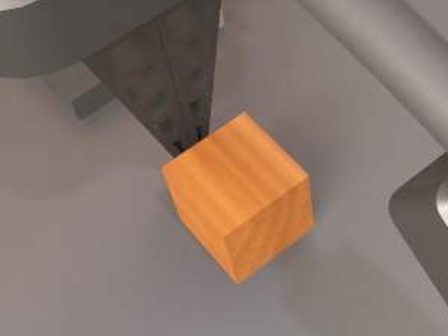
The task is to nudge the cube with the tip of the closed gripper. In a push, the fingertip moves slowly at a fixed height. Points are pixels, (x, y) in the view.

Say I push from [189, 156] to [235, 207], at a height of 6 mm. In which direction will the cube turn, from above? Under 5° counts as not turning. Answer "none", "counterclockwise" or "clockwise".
none
